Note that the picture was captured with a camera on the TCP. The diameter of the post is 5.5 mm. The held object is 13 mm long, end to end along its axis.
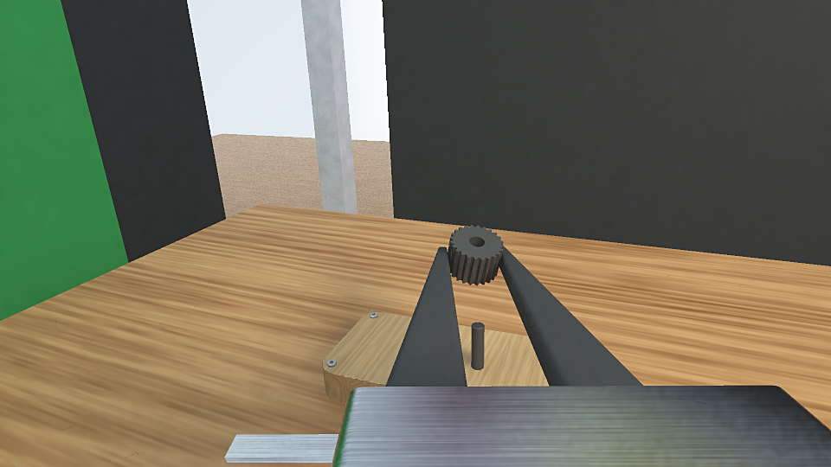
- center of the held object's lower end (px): (471, 267)
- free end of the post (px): (477, 324)
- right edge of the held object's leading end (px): (494, 270)
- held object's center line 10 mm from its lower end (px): (475, 247)
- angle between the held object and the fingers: 68.2°
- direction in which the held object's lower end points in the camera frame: [-0.08, 0.78, 0.62]
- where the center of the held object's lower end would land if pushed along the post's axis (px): (471, 334)
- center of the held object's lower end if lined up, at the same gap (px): (478, 259)
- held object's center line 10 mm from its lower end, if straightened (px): (471, 242)
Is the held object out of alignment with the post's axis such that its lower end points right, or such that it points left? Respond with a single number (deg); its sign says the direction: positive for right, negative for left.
-8.8
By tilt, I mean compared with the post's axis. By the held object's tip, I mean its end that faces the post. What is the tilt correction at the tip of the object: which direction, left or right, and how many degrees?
Right, 8.8°
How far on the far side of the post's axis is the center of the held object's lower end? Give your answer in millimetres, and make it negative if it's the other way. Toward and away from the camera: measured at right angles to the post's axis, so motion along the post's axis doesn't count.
-7.6
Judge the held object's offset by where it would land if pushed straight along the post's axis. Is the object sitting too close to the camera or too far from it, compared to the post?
Too close
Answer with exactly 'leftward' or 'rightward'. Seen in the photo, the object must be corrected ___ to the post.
rightward
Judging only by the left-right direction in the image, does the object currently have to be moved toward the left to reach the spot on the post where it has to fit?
No
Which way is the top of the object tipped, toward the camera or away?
toward
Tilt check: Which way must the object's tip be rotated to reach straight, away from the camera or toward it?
The tip must be rotated 16.7° toward the camera.
